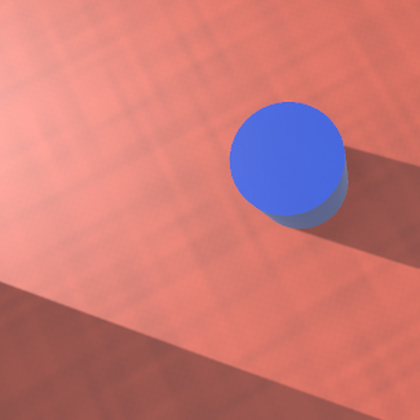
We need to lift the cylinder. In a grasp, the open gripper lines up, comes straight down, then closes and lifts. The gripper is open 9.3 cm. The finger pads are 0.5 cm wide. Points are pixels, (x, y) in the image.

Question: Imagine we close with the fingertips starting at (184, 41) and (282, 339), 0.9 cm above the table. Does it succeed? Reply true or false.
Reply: false
